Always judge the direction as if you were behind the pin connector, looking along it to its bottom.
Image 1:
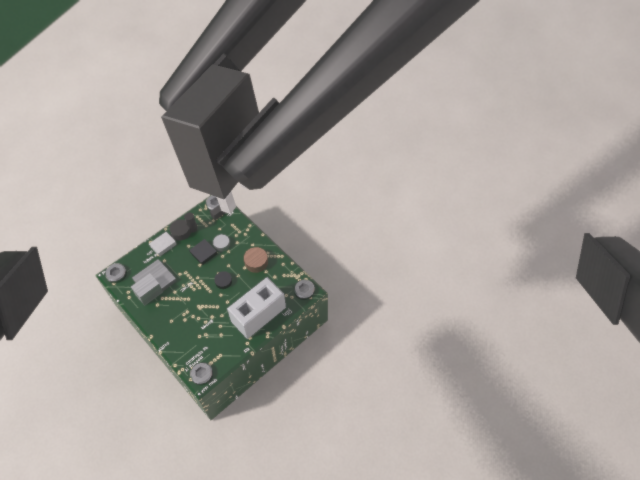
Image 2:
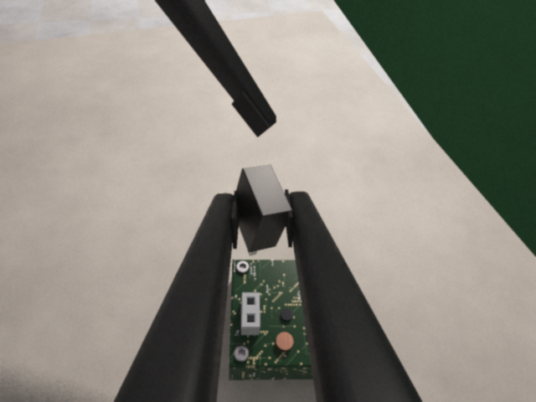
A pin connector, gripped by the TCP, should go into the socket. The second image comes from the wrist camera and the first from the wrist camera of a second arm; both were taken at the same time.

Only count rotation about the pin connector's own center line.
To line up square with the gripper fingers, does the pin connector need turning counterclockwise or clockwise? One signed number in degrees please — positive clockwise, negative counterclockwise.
19
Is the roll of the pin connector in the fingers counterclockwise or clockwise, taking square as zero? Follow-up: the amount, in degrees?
19° counterclockwise
